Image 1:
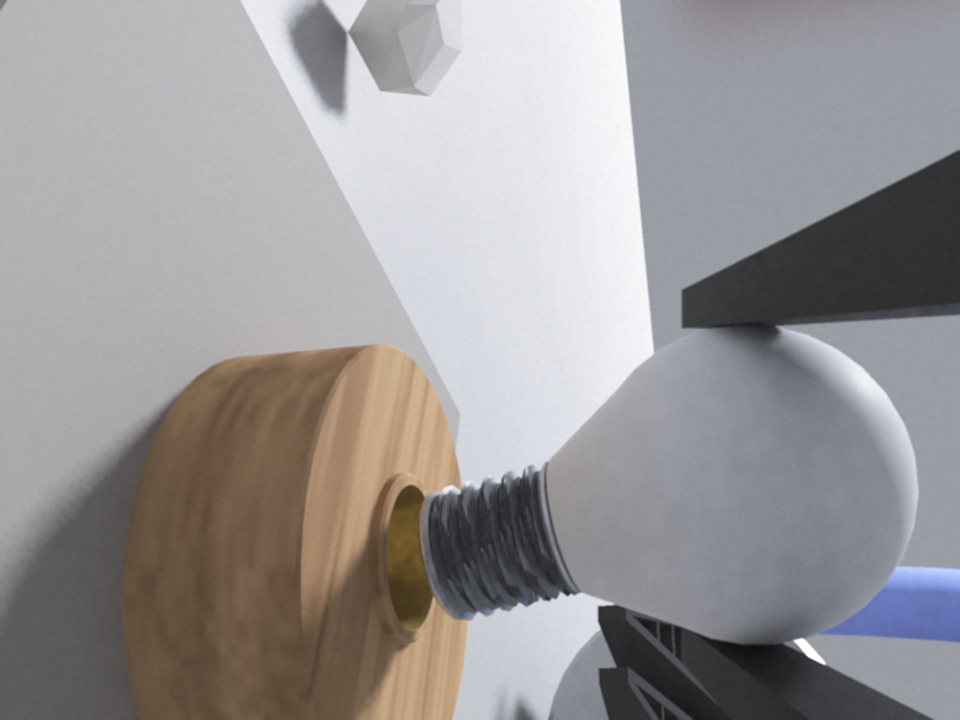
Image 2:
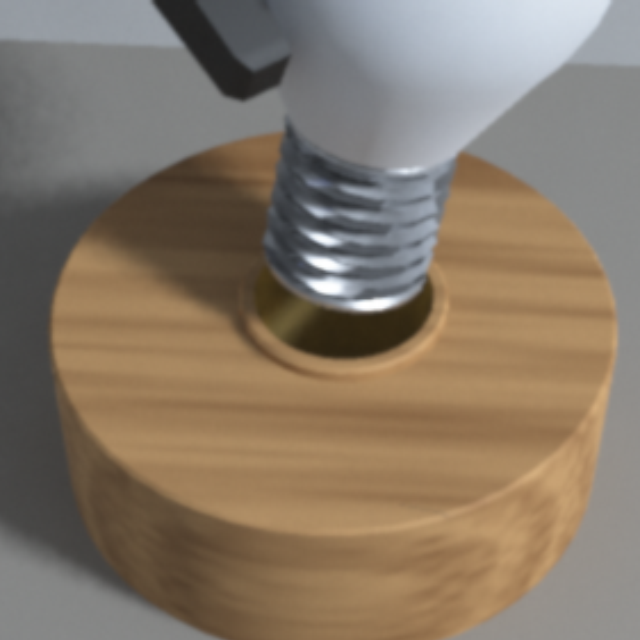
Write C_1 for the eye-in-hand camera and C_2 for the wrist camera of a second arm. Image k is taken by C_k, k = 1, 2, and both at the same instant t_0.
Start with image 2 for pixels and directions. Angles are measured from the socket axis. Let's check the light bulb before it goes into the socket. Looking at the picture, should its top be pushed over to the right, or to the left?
Left
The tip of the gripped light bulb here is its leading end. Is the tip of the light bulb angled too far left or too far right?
Too far left
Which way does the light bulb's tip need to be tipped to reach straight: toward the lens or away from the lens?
Away from the lens, by 7°.
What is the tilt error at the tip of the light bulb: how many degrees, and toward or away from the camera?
7° toward the camera
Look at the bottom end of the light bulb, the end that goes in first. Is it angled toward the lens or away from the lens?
toward
